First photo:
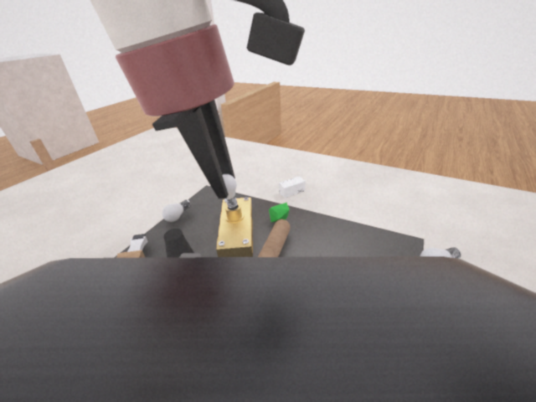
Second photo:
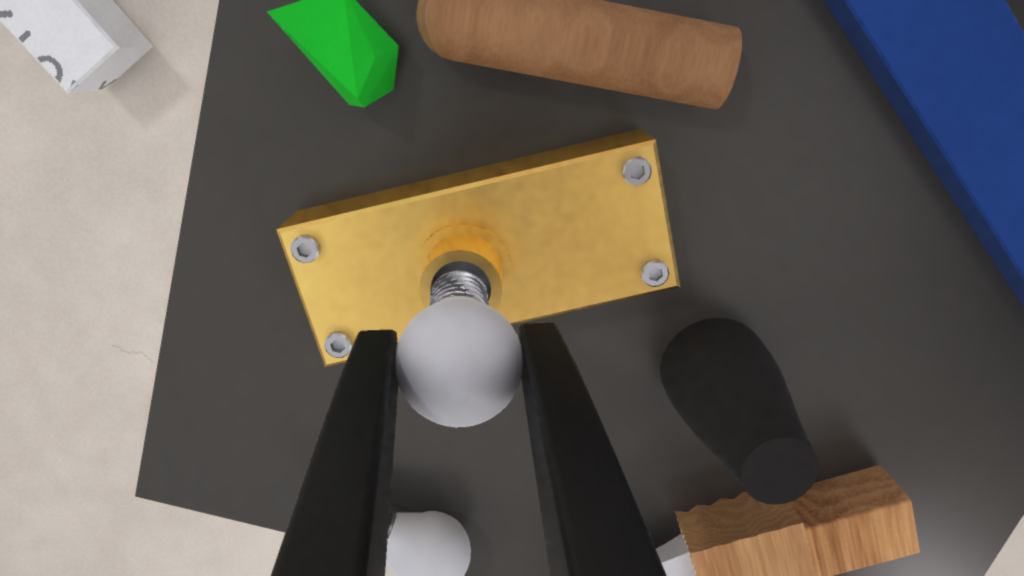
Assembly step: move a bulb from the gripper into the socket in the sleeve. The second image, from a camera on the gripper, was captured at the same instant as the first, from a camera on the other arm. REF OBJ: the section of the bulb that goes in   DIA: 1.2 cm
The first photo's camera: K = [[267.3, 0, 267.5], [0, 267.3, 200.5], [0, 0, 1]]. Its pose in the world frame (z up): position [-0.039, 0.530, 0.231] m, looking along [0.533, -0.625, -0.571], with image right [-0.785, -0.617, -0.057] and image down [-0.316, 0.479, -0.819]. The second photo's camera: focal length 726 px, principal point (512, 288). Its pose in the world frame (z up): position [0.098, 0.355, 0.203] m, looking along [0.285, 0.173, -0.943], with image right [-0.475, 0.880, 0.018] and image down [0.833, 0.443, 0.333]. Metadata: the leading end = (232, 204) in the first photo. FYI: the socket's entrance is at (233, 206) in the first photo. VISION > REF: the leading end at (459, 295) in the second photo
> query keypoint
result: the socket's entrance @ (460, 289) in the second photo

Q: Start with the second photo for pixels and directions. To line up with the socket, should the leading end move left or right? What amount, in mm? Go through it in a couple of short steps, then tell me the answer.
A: Leading end at (459, 295), socket at (460, 289)
Gap along the axis ≈ 3.1 mm
Pushed straight in, it lands at (459, 290)
Its miss has a component of 1.0 px left
Scale that way ≈ 4.79 px/mm
Offset = 1.0 / 4.79 = 0.2 mm
Answer: right, 0.2 mm

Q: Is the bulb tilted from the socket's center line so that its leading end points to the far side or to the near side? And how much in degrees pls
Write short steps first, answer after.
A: Leading end at (459, 295)
30 mm back along its center line: (459, 375)
If it were straight, that would be at (449, 356)
The difference has a component of 18.2 px to the far side
At about 5.41 px/mm, that's 18.2 / 5.41 = 3.4 mm
Its back end leans asin(3.4 / 30) = 7° that way, so its leading end points to the near side
Answer: near side, 7°
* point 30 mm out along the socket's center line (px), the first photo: (229, 183)
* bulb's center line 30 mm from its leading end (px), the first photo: (225, 181)
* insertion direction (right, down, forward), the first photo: [0.06, 0.82, 0.57]
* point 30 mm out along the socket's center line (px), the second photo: (452, 348)
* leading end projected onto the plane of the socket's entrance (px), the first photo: (233, 206)

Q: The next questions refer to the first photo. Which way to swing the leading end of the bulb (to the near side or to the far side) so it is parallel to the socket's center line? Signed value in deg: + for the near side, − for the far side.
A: 0
